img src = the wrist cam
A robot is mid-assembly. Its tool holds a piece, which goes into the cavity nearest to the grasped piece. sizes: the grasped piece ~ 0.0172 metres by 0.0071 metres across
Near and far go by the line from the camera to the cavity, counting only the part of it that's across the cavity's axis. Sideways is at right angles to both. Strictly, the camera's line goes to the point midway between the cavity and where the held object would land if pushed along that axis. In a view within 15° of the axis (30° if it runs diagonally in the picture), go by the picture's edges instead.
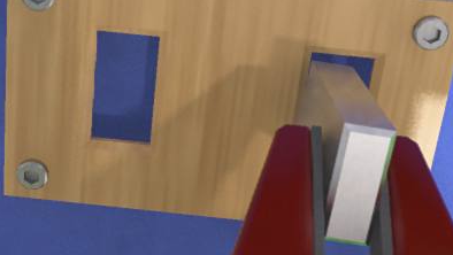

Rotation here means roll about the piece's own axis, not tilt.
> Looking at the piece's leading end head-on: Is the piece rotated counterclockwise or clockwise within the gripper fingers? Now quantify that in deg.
3° counterclockwise

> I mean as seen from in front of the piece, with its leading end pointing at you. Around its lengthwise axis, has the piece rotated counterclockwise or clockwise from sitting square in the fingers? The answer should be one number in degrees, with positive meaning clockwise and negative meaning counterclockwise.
-3

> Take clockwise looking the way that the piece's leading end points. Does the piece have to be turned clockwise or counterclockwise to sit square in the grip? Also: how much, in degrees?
3° counterclockwise
